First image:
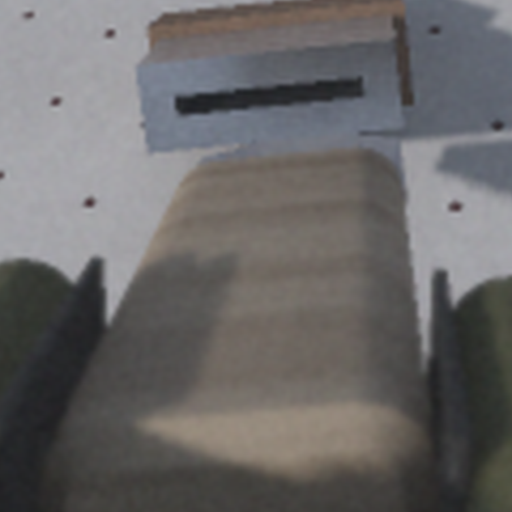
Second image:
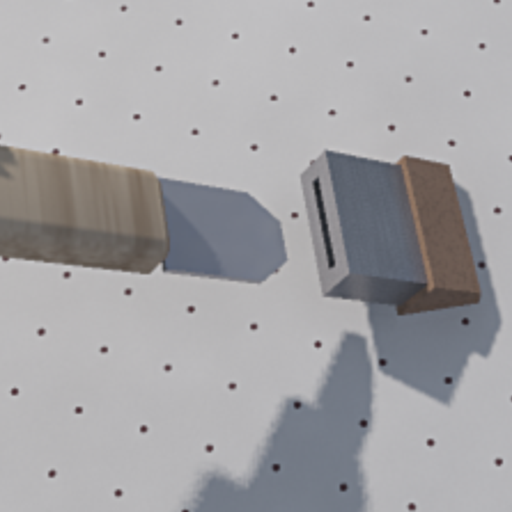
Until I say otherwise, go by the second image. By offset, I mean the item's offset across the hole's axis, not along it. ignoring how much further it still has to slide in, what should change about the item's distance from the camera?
make it closer

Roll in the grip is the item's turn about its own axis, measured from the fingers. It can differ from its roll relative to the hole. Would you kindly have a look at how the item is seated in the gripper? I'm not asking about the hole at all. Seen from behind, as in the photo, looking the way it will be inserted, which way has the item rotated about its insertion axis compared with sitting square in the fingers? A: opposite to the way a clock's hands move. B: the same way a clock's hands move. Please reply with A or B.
A

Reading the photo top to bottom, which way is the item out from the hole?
Toward the bottom
